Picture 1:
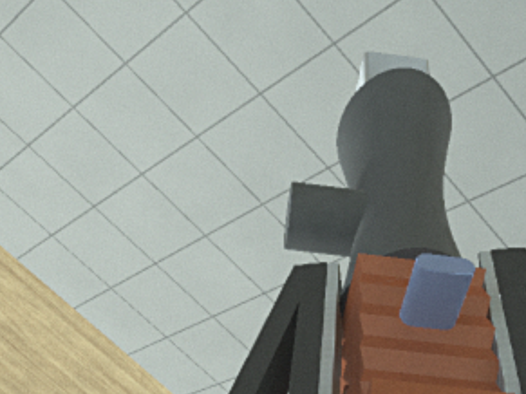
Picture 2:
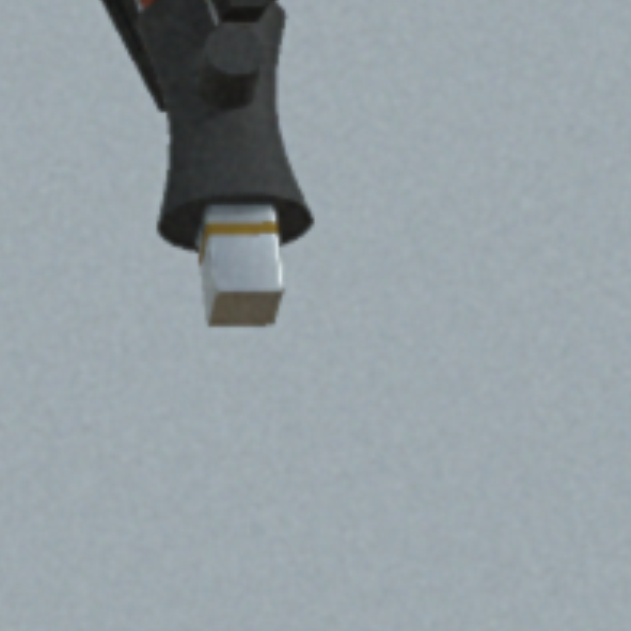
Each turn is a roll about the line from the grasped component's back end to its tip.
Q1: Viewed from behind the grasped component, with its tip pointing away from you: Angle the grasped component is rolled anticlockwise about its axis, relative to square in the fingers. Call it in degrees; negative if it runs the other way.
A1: -15

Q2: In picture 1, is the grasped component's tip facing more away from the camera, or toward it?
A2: Away

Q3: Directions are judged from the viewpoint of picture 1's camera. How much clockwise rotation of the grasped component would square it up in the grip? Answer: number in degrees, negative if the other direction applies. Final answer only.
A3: -15
